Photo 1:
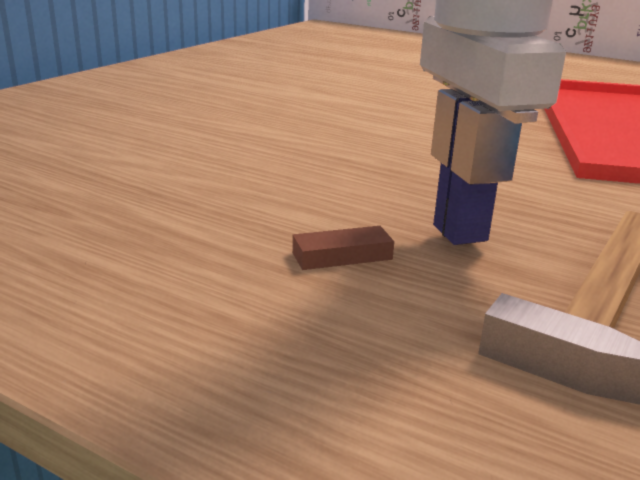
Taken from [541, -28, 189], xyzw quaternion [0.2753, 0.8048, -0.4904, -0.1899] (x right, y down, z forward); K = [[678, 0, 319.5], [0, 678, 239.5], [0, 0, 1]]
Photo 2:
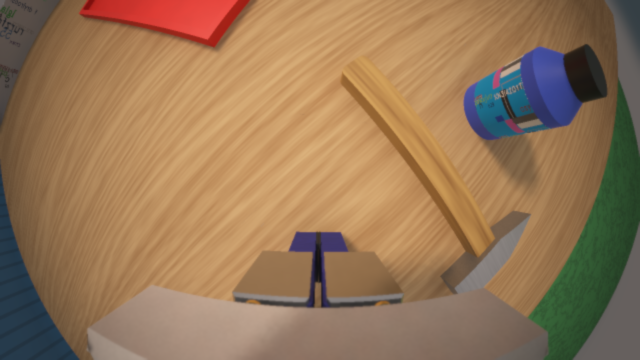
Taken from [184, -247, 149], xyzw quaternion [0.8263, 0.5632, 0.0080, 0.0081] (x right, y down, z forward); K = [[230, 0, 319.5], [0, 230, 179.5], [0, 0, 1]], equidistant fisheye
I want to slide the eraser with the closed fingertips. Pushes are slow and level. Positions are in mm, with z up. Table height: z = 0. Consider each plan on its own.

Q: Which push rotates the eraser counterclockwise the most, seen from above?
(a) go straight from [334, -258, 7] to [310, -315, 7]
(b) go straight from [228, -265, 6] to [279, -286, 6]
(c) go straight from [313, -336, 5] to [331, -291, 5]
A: (c)
